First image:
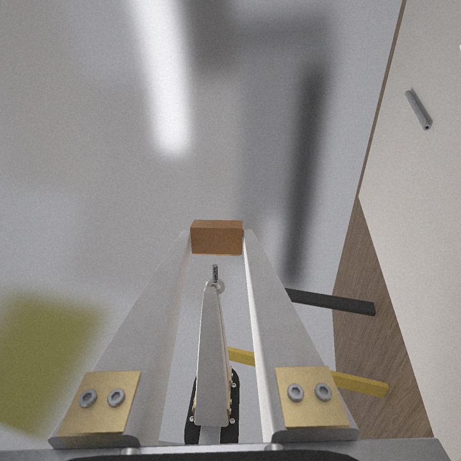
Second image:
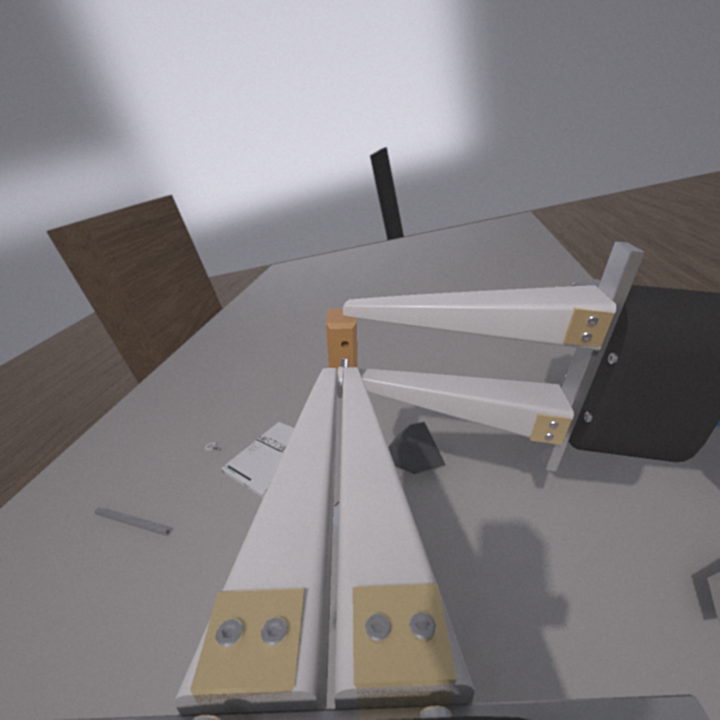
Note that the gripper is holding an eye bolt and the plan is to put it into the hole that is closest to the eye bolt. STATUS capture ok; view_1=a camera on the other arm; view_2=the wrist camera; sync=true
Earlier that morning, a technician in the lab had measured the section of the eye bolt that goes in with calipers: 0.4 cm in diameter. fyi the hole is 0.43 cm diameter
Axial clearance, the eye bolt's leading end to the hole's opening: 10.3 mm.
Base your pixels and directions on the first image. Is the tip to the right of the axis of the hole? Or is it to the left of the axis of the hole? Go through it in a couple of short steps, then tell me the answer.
Tip at (214, 265), hole at (208, 252)
Gap along the axis ≈ 10.3 mm
Pushed straight in, it lands at (214, 252)
Its miss has a component of 5.7 px to the right
Scale that way ≈ 1.4 px/mm
Offset = 5.7 / 1.4 = 4.1 mm
So: right
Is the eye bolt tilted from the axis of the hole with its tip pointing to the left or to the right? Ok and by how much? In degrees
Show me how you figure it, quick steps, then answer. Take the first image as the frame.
Tip at (214, 265)
20 mm back along its center line: (215, 287)
If it were straight, that would be at (215, 288)
The difference has a component of 0.3 px to the right
At about 1.32 px/mm, that's 0.3 / 1.32 = 0.2 mm
Its rear end leans asin(0.2 / 20) = 1° that way, so its tip points to the left
So: 1 deg left
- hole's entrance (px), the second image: (345, 344)
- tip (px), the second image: (344, 361)
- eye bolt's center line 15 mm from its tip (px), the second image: (342, 377)
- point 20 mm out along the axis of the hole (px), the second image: (343, 364)
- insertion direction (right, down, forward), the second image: [-0.01, -0.49, 0.87]
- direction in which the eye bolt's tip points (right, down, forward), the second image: [0.05, -0.50, 0.87]
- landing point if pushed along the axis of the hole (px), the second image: (345, 351)
